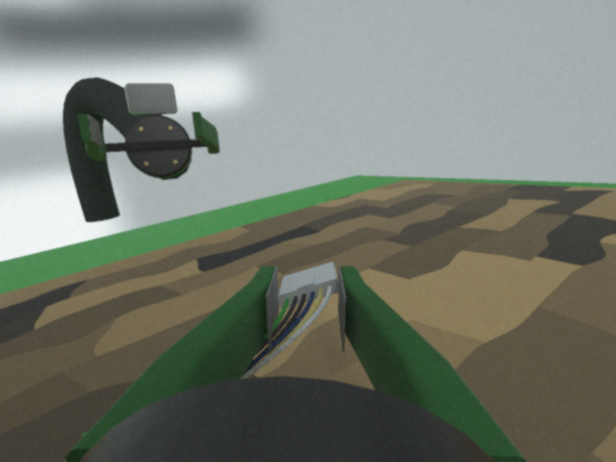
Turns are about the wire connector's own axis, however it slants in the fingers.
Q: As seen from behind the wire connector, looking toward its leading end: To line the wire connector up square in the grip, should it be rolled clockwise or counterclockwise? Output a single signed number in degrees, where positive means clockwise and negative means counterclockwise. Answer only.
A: 18
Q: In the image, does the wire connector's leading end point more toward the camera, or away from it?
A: Away
